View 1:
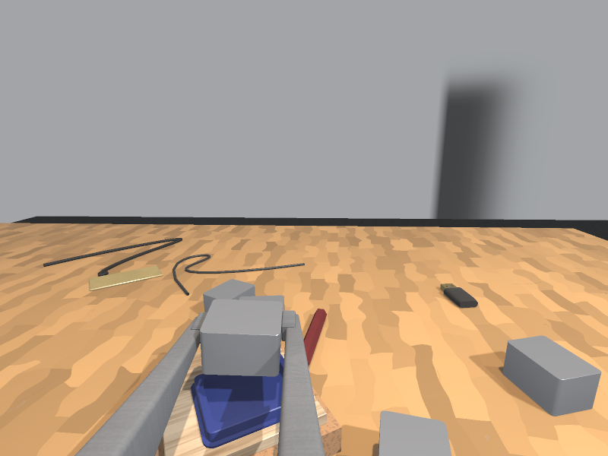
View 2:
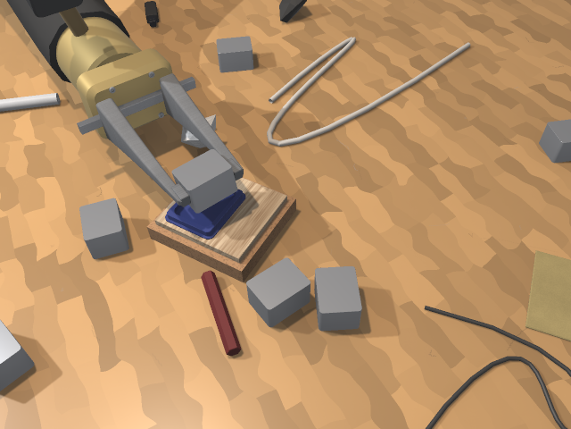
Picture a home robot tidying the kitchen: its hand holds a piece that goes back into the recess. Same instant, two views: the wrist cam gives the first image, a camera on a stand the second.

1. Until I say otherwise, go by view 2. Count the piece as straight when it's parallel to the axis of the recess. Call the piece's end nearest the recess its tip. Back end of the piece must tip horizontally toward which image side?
Right

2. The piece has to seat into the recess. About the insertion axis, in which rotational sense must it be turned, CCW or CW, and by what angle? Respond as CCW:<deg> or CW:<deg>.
CCW:25

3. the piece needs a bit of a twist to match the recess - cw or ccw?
ccw

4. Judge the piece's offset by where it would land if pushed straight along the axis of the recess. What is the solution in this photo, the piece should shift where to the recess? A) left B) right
A

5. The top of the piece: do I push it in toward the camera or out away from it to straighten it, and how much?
In toward the camera, 3 degrees

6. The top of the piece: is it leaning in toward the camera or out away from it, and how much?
Out away from the camera, 3 degrees

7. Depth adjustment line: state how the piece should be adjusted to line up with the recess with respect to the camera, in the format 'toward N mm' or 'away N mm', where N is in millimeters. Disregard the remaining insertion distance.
away 3.8 mm

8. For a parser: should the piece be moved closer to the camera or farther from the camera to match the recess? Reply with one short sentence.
It should be moved farther from the camera.
